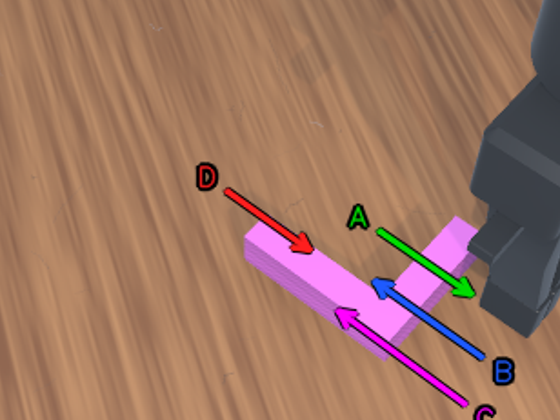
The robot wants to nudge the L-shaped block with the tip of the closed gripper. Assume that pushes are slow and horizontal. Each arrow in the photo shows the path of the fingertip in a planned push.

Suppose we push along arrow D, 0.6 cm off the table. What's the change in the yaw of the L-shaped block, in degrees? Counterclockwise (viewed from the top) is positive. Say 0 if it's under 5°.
0
